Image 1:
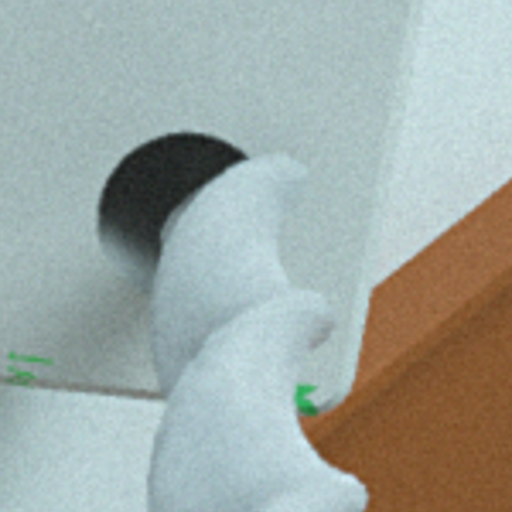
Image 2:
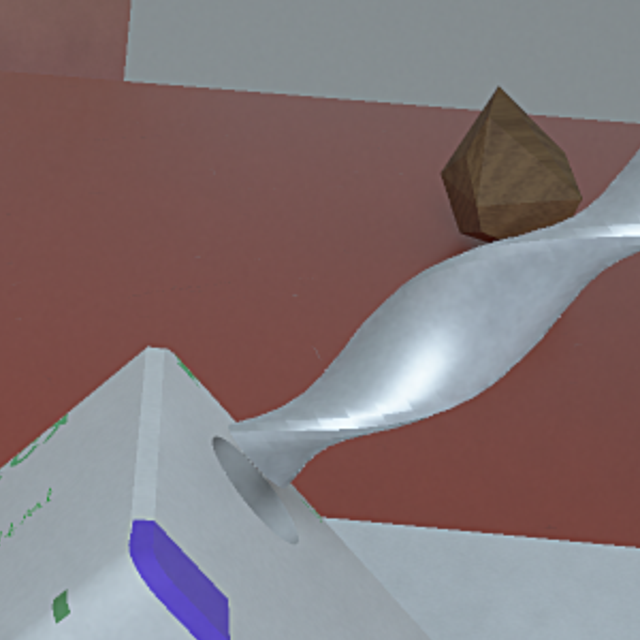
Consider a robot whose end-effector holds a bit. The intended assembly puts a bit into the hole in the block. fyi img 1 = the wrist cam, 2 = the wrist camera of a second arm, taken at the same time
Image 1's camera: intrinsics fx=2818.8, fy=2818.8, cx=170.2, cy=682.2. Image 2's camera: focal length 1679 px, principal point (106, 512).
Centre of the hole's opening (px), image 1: (184, 218)
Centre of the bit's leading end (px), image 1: (234, 209)
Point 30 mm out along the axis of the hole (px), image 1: (228, 356)
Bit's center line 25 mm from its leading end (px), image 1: (242, 317)
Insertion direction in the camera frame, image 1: [-0.09, -0.45, 0.89]
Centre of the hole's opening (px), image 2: (255, 490)
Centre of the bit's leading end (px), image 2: (258, 457)
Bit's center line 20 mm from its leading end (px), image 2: (435, 342)
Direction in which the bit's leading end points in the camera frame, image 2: [-0.80, 0.53, 0.27]
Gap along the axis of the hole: 3 mm
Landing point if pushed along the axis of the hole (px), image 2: (235, 474)
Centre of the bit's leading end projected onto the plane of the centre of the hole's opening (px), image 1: (230, 197)
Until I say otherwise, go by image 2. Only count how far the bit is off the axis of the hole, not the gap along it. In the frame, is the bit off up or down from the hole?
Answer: up
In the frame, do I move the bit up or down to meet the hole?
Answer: down
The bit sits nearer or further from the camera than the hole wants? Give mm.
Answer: Nearer, 3 mm.
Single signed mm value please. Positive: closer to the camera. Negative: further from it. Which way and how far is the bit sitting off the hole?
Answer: 3
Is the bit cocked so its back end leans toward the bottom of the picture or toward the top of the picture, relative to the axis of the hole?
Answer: Down
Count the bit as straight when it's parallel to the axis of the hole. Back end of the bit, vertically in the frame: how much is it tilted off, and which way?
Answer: 5°, down
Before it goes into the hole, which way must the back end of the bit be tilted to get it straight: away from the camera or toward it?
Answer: The back end must be tilted 2° toward the camera.
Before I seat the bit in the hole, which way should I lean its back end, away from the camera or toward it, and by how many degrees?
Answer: Toward the camera, by 2 degrees.
